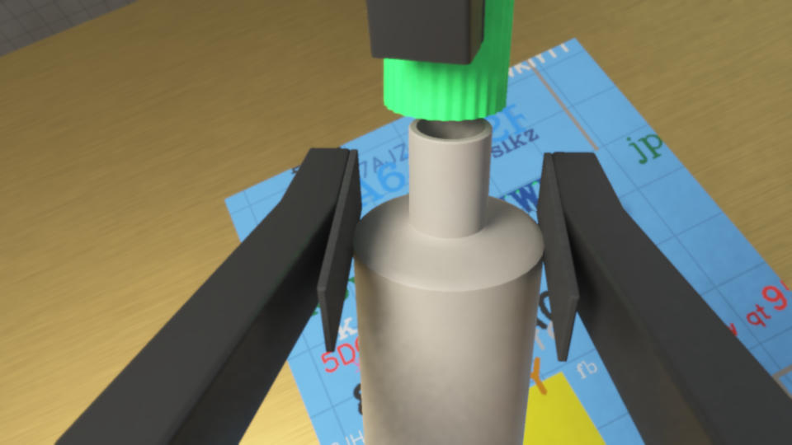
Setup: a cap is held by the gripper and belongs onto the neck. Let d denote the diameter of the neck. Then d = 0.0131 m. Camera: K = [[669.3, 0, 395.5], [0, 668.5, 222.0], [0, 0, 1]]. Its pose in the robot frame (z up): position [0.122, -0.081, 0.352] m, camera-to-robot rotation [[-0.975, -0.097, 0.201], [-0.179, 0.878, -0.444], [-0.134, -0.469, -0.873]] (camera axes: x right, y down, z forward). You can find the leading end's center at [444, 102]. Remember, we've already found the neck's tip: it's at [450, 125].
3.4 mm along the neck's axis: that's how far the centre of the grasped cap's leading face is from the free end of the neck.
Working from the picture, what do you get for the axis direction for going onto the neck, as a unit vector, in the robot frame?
[0.00, 0.53, -0.85]

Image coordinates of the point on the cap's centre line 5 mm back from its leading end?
[446, 70]

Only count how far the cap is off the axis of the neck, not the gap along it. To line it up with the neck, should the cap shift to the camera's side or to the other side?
the camera's side

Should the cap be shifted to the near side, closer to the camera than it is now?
Yes

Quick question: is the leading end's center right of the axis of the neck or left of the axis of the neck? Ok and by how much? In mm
Left, 1.0 mm

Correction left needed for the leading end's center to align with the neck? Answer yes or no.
No

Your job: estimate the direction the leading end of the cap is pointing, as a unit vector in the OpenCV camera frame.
[0.00, 0.90, 0.44]

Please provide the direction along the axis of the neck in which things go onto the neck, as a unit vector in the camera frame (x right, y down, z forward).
[0.02, 0.86, 0.50]

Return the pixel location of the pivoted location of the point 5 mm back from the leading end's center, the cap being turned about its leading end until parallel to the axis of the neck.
[445, 70]

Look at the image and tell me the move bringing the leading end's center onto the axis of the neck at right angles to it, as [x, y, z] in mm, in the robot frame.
[-1.1, 0.9, 0.6]

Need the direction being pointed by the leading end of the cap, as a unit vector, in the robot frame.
[0.00, 0.59, -0.81]

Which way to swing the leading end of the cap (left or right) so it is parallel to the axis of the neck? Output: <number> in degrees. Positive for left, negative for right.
-0.9

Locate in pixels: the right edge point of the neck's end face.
[492, 126]

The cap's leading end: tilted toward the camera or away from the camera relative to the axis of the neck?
Toward

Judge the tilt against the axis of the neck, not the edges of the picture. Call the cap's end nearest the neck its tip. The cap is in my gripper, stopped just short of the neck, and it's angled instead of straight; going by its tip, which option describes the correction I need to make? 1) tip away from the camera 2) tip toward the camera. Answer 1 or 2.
1

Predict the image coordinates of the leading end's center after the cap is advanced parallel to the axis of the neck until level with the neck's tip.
[444, 122]

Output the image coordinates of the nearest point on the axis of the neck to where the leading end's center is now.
[451, 105]

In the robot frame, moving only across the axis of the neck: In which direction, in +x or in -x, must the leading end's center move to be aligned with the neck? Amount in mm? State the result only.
-x, 1.1 mm

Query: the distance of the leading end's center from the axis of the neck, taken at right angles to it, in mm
1.6 mm
